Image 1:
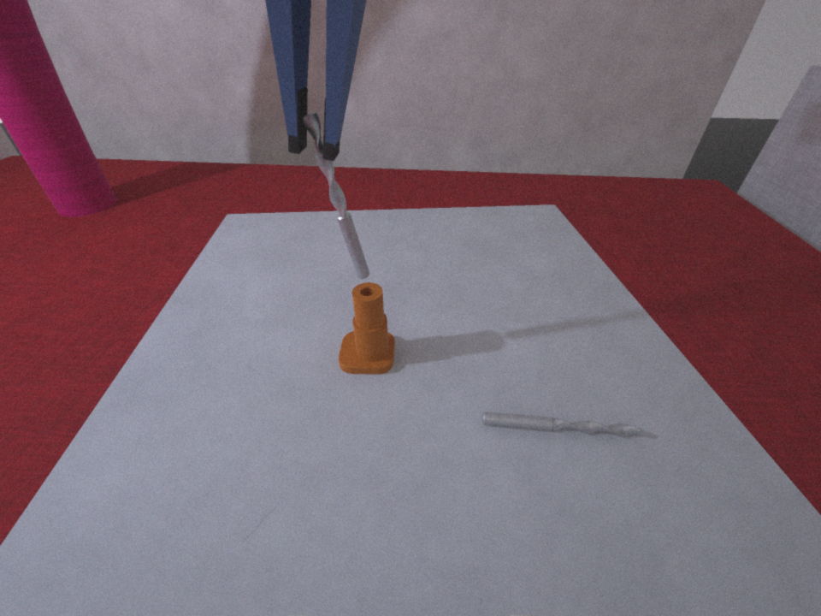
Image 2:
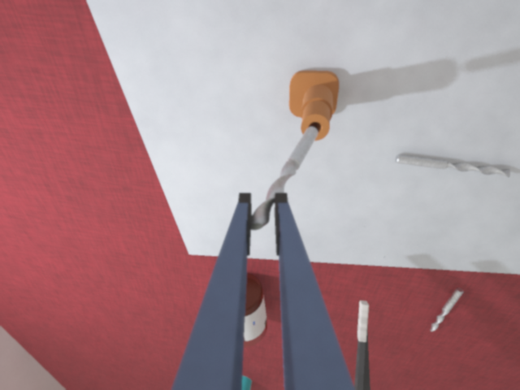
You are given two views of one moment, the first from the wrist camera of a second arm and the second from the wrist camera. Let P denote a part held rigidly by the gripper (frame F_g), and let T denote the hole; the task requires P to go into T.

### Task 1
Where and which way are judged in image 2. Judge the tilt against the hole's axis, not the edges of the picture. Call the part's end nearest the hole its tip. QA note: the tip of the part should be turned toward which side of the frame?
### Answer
Left

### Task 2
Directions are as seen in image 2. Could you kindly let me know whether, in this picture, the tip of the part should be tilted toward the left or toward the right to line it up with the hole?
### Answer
The tip should be tilted toward the left.

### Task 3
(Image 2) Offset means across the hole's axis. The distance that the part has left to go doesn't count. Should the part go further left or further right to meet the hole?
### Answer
right

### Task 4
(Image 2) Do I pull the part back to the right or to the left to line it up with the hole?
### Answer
right

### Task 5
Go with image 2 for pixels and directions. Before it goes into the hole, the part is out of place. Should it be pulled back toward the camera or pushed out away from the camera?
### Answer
Pushed out

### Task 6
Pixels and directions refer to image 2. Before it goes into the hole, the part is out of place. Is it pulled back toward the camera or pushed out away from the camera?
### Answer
Pulled back

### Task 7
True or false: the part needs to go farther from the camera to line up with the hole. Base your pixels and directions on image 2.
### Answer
True
